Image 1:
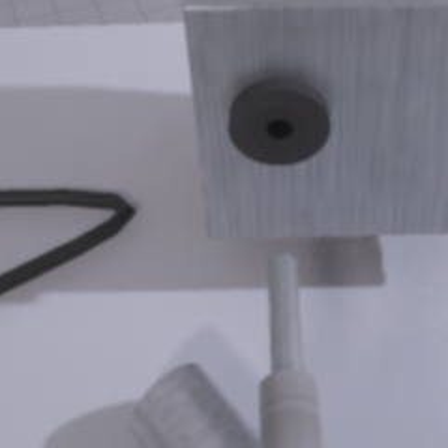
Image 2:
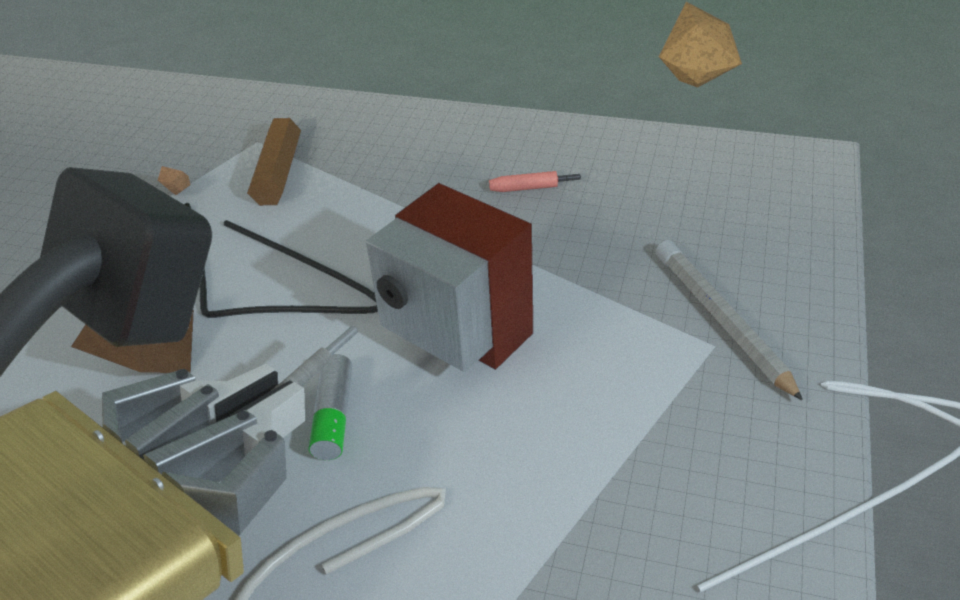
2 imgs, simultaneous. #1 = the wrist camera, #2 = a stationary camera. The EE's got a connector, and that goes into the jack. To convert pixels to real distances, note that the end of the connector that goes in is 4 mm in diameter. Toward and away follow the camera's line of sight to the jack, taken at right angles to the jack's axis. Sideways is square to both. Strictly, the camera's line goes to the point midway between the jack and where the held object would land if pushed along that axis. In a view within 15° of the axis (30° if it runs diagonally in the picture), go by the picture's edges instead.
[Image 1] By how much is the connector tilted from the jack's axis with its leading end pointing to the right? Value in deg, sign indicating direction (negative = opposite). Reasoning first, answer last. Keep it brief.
Leading end at (281, 260)
20 mm back along its center line: (289, 403)
If it were straight, that would be at (281, 403)
The difference has a component of 7.5 px to the right
At about 8.67 px/mm, that's 7.5 / 8.67 = 0.9 mm
Its rear end leans asin(0.9 / 20) = 3° that way, so its leading end points to the left
Answer: -3
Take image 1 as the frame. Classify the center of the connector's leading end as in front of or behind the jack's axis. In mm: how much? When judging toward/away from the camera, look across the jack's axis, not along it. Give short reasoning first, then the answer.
Image 1: leading end at (281, 260), jack at (279, 129)
Image 2: leading end at (355, 328), jack at (389, 293)
Let g be the gap along the axis, d the offset away from image 1's camera, and s the offset to the right in image 1
s ≈ 0.4 mm
In image 1 it looks 17.6 mm out along the axis: 0.68 g + 0.73 d = 17.6
In image 2 it looks 2.2 mm across the axis (down is positive): 0.63 d + 0.78 s = 2.2
Solving: g = 22.7 mm, d = 3.0 mm
Answer: 3.0 mm behind
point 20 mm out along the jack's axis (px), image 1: (279, 230)
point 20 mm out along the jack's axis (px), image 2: (357, 319)
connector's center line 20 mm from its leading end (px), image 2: (322, 357)
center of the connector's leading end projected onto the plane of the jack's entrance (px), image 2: (391, 299)
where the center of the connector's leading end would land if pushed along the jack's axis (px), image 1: (281, 143)
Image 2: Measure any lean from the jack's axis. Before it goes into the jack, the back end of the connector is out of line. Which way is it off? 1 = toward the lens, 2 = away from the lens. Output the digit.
1
